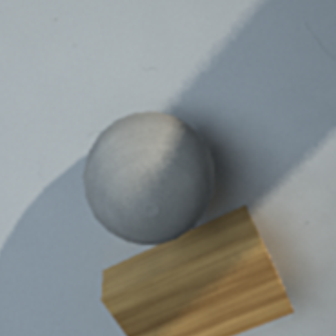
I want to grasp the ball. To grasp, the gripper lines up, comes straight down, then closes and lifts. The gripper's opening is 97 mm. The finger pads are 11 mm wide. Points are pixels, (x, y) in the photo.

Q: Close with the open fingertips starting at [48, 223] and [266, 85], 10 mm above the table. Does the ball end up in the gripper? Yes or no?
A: Yes
